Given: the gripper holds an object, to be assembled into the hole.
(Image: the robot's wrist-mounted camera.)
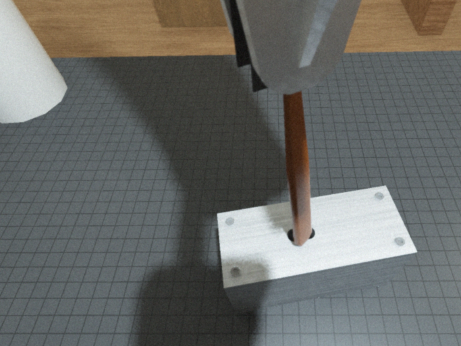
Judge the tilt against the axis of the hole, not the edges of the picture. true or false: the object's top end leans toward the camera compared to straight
false

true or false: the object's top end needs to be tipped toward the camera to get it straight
true

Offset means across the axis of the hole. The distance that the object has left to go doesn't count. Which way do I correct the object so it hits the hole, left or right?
left

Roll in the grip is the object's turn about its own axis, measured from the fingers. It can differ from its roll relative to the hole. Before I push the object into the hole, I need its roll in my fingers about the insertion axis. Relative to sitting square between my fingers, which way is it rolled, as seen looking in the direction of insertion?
Counterclockwise

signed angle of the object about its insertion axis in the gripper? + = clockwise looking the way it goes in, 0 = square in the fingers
-23°

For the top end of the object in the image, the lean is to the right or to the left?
left

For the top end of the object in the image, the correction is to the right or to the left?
right

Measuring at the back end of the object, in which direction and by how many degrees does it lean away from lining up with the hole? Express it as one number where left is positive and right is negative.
+7°

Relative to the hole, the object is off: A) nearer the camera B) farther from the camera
A

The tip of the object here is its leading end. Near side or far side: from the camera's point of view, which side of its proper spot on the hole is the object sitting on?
Near side

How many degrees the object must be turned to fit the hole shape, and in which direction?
37° clockwise

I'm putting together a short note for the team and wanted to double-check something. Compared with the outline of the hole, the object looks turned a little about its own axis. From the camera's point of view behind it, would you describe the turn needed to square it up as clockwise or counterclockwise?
Clockwise
